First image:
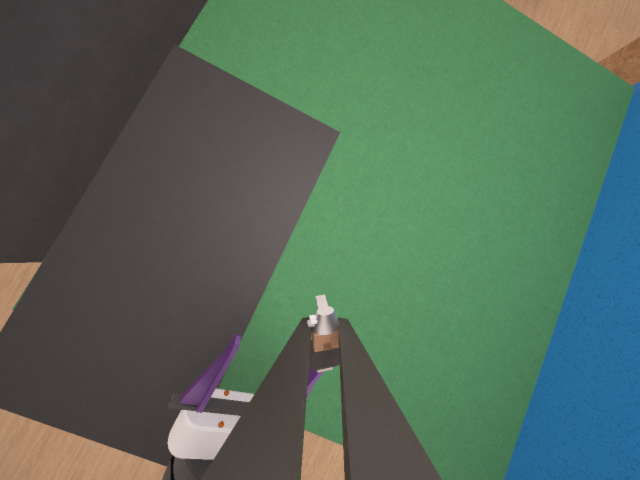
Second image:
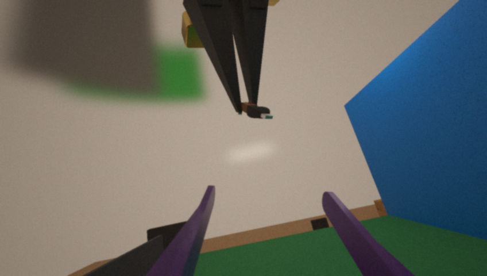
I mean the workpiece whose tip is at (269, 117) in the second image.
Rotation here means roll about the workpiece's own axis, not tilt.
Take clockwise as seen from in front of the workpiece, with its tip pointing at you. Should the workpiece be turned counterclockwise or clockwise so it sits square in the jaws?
Counterclockwise
